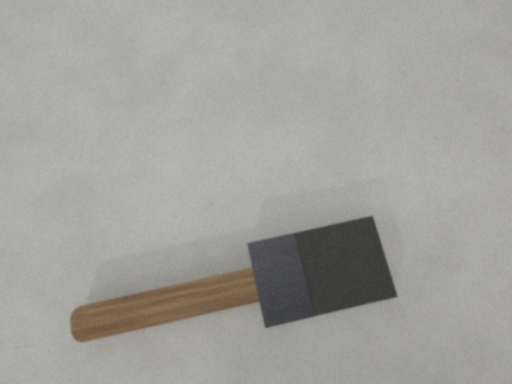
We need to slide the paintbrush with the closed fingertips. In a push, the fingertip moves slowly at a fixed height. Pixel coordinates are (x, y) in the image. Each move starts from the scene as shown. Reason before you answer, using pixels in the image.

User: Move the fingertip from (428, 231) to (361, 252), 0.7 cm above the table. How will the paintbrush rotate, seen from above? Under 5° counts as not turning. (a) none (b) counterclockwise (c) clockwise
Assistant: Center of mass: (259, 282)
The line of the push goes through the center of mass.
That leaves almost no lever to turn it.
Answer: a

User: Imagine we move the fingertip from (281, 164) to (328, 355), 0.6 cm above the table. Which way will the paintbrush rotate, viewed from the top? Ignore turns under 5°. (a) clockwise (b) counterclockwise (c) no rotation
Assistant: Center of mass: (259, 282)
Looking along the push, its line passes 2.7 cm left of the center of mass.
Pushing on the left turns it clockwise.
Answer: a

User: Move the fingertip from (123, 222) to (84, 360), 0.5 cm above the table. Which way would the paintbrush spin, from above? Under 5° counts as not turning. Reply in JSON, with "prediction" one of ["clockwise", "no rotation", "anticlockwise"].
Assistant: Center of mass: (259, 282)
Looking along the push, its line passes 8.3 cm right of the center of mass.
Pushing on the right turns it counterclockwise.
Answer: {"prediction": "anticlockwise"}

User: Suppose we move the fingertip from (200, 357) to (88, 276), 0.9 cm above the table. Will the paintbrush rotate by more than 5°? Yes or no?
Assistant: Center of mass: (259, 282)
Looking along the push, its line passes 4.7 cm left of the center of mass.
Pushing on the left turns it clockwise.
Answer: Yes

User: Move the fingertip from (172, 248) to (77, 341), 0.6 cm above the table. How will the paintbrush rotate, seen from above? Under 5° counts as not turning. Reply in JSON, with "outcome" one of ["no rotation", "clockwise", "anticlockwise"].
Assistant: Center of mass: (259, 282)
Looking along the push, its line passes 4.8 cm right of the center of mass.
Pushing on the right turns it counterclockwise.
Answer: {"outcome": "anticlockwise"}

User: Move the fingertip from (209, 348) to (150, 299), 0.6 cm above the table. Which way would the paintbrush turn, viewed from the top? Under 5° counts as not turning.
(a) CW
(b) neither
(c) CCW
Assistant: Center of mass: (259, 282)
Looking along the push, its line passes 4.2 cm left of the center of mass.
Pushing on the left turns it clockwise.
Answer: a
